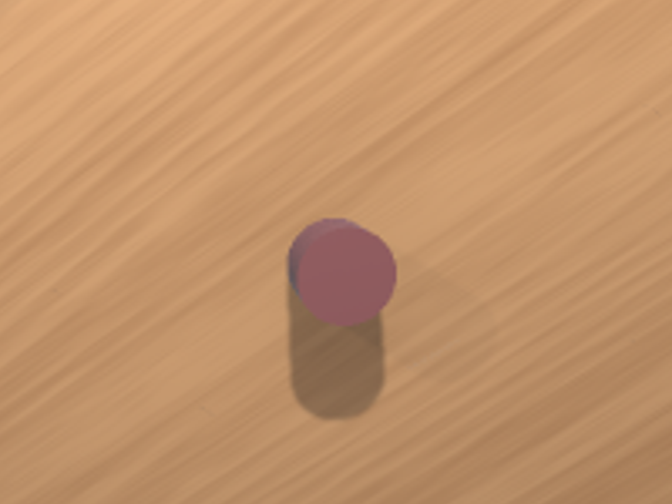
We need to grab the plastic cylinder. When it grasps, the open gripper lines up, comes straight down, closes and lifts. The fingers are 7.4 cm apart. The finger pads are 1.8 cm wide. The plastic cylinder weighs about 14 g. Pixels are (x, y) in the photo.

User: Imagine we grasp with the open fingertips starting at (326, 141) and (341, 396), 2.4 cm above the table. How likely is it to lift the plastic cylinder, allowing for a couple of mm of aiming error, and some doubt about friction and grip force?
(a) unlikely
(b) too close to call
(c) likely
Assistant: b
